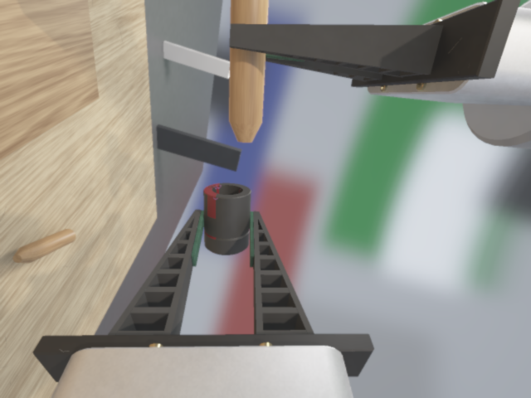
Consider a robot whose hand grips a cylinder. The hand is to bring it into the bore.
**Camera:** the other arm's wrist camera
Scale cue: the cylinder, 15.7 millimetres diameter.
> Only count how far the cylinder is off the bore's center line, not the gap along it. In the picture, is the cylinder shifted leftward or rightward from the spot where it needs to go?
It's shifted rightward.
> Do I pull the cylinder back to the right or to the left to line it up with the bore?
left
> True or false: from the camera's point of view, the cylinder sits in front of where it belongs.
True
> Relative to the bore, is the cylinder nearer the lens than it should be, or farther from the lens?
Nearer
